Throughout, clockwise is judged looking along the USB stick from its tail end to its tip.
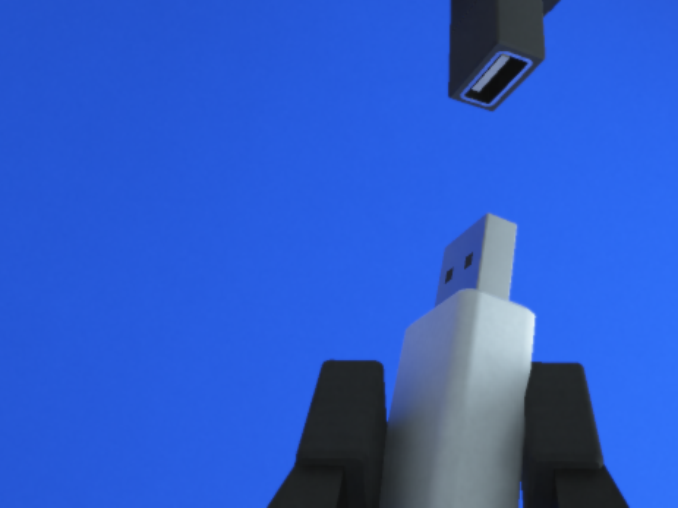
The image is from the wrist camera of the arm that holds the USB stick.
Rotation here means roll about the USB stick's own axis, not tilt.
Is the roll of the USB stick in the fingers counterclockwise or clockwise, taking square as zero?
clockwise
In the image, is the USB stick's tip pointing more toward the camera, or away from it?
away
